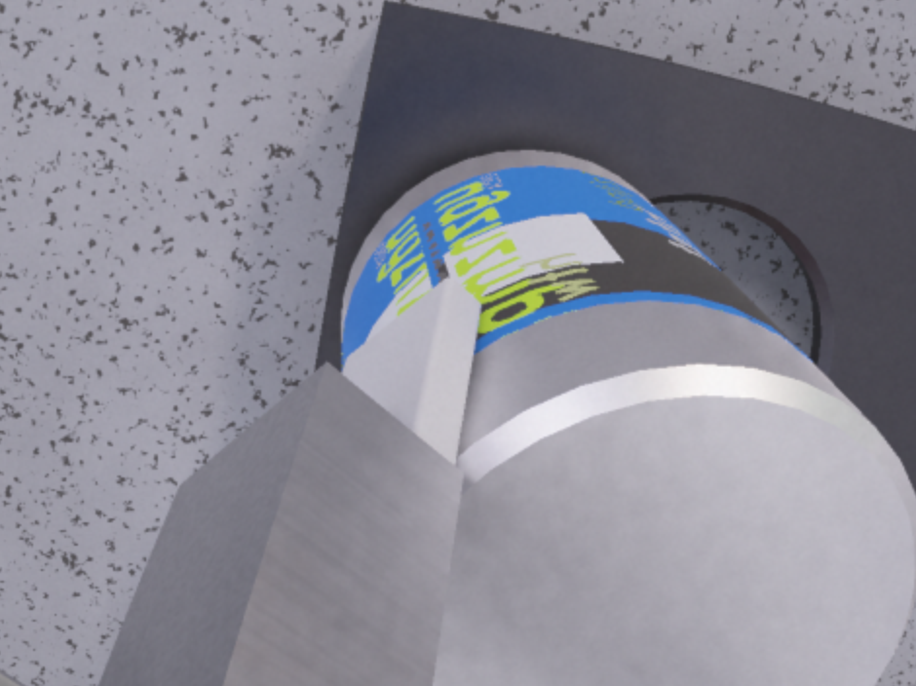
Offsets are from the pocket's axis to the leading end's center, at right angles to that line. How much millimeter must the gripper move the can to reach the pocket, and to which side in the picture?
31 mm to the right

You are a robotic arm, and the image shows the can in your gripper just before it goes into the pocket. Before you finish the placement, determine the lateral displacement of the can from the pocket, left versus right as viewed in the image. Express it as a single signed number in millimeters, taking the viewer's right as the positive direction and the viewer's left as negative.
-31 mm

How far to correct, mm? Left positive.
-31 mm

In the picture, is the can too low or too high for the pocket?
It's too high in the picture.
